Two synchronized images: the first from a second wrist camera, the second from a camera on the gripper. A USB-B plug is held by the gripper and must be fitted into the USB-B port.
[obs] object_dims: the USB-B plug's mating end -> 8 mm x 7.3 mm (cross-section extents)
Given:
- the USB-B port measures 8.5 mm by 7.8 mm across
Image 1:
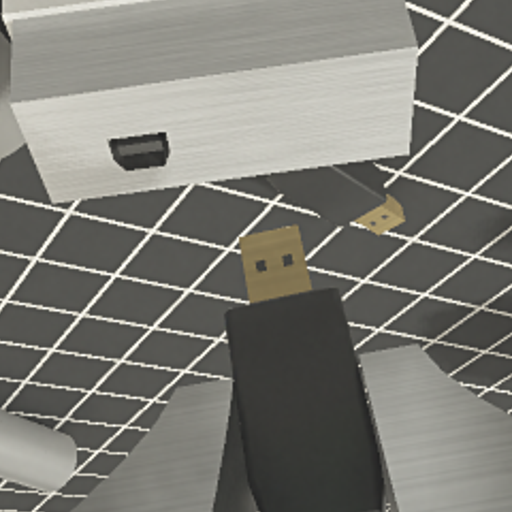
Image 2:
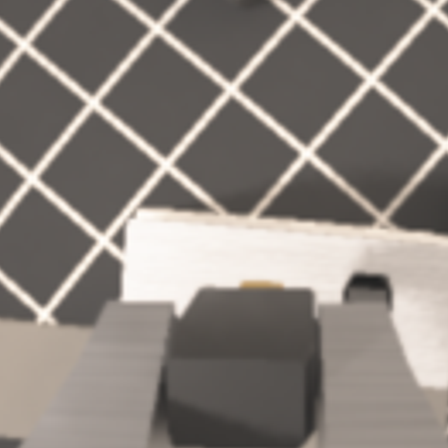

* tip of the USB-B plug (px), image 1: (272, 246)
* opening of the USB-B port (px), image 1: (141, 152)
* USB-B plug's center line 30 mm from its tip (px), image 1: (310, 444)
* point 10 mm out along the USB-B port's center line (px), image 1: (144, 207)
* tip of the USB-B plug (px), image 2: (261, 306)
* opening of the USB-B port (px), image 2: (367, 296)
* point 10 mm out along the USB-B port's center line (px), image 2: (375, 303)
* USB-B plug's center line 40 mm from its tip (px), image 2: (236, 402)
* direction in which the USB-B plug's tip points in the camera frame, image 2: [0.04, -0.21, 0.98]
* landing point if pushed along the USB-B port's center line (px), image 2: (263, 292)
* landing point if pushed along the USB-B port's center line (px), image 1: (255, 133)
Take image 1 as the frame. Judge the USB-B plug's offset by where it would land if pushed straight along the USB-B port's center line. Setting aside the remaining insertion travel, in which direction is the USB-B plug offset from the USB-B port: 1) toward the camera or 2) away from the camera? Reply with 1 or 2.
1
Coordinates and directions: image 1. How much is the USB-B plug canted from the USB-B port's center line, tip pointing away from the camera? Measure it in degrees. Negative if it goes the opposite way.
6
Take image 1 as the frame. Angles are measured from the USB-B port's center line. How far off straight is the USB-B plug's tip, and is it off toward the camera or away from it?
6°, away from the camera
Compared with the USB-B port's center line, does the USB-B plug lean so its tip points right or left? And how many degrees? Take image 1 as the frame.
left, 1°
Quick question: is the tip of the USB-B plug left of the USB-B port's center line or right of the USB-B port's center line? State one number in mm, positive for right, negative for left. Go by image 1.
16.9
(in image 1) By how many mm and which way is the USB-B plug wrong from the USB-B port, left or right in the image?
16.9 mm right
